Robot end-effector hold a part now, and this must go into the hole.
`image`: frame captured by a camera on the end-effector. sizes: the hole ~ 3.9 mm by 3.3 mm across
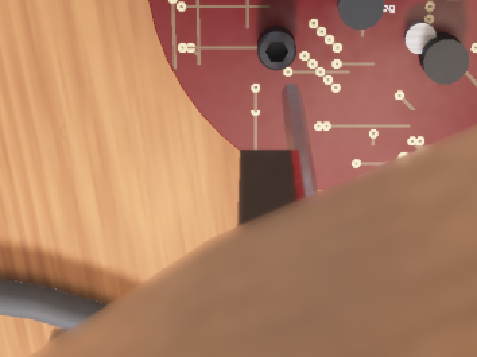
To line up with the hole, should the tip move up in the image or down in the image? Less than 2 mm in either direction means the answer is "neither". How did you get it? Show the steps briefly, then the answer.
Tip at (291, 91), hole at (276, 51)
Gap along the axis ≈ 5.8 mm
Pushed straight in, it lands at (290, 82)
Its miss has a component of 30.7 px down in the image
Scale that way ≈ 5.89 px/mm
Offset = 30.7 / 5.89 = 5.2 mm
Final answer: up
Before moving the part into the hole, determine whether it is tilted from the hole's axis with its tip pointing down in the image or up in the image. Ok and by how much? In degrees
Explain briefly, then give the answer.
Tip at (291, 91)
30 mm back along its center line: (299, 152)
If it were straight, that would be at (299, 152)
The difference has a component of 0.0 px up in the image
At about 6.98 px/mm, that's 0.0 / 6.98 = 0.0 mm
Its back end leans asin(0.0 / 30) = 0° that way
Final answer: 0 degrees
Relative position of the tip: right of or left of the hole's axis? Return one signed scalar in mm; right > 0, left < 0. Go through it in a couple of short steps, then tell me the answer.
Tip at (291, 91), hole at (276, 51)
Gap along the axis ≈ 5.8 mm
Pushed straight in, it lands at (290, 82)
Its miss has a component of 13.5 px right
Scale that way ≈ 5.97 px/mm
Offset = 13.5 / 5.97 = 2.3 mm
Final answer: 2.3
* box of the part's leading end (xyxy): [281, 83, 300, 100]
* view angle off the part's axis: 16 degrees
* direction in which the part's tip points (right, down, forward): [0.00, -0.42, 0.91]
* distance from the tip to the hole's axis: 5.7 mm
